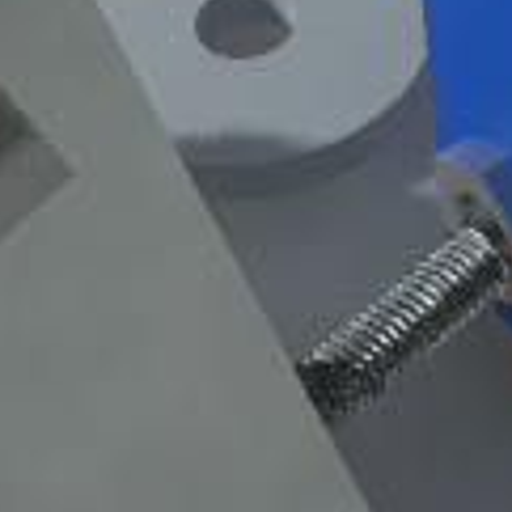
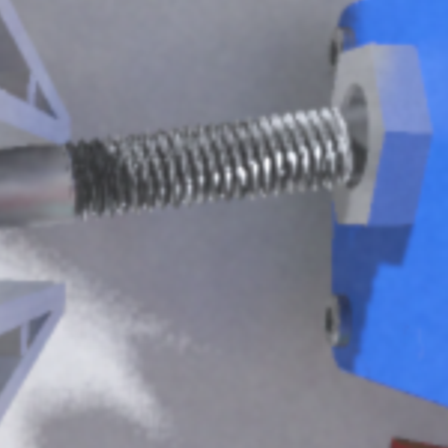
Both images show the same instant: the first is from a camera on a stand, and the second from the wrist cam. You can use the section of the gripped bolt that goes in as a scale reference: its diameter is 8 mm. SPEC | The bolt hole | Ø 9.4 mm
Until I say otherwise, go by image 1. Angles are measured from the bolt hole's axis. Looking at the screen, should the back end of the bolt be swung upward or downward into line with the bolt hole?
upward
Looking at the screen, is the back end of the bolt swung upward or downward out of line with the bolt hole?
downward
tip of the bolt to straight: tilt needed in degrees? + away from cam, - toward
-5.6°
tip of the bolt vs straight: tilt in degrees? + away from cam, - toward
+5.6°
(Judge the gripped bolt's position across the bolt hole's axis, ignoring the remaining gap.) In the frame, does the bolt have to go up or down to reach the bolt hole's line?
It has to go up in the frame.
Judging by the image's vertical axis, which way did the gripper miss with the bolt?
Down
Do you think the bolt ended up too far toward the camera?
No
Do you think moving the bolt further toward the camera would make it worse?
No
